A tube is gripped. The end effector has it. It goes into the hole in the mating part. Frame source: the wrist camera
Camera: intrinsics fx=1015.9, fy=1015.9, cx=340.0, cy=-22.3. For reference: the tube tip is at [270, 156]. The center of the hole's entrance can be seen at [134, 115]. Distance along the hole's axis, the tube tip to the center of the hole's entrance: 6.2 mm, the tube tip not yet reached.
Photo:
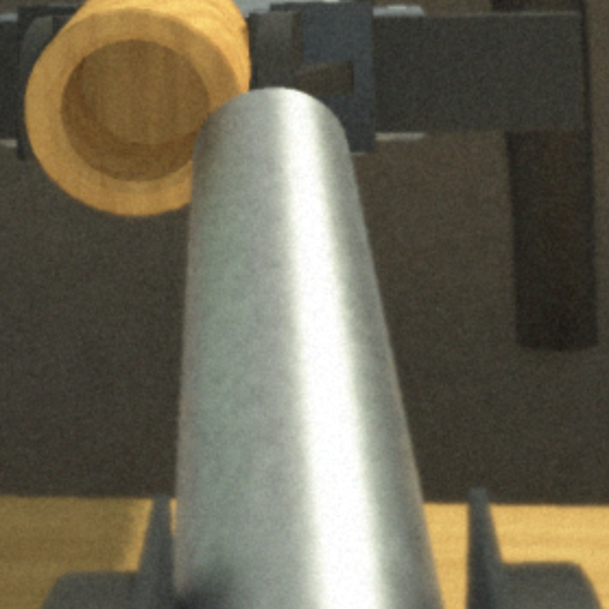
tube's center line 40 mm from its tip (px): [296, 487]
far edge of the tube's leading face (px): [252, 219]
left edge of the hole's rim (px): [59, 98]
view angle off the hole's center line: 21 degrees
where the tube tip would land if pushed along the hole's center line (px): [271, 135]
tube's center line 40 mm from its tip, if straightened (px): [259, 390]
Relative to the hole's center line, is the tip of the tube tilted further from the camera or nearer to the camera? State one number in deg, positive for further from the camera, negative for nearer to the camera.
-10
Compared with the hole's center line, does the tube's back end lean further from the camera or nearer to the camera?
further
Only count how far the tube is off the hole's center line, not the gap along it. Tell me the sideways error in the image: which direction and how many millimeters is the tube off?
Right, 15 mm
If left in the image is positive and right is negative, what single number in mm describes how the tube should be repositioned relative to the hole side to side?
+15 mm
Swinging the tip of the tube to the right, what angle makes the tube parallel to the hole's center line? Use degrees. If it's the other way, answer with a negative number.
6
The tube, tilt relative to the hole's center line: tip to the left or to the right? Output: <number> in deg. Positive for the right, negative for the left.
-6
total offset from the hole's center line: 15 mm
